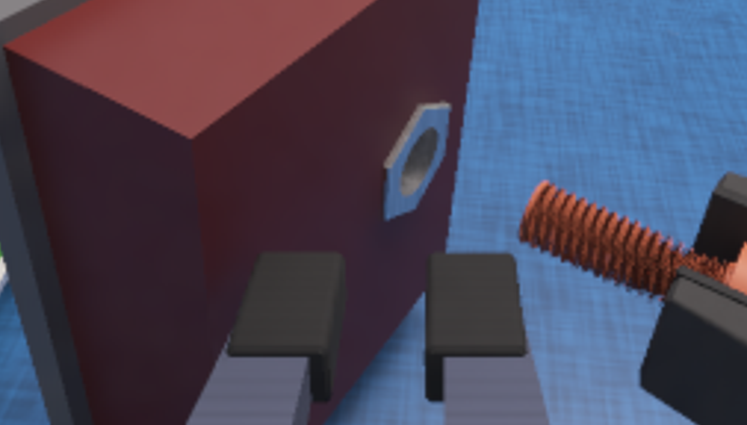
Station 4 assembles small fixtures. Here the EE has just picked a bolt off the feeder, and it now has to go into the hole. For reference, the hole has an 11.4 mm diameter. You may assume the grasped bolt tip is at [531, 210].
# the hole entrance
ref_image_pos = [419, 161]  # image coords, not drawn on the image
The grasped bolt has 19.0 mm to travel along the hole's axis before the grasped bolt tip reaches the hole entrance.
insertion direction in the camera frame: [-0.87, -0.34, 0.36]
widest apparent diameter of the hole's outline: 75 px
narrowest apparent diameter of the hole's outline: 25 px
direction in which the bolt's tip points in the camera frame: [-0.87, -0.34, 0.36]
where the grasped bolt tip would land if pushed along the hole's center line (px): [419, 160]
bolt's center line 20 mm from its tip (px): [664, 270]
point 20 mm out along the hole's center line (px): [538, 215]
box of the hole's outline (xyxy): [399, 127, 438, 196]
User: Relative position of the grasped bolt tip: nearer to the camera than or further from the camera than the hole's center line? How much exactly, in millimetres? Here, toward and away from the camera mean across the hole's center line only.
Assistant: 0 mm
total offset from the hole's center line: 0 mm
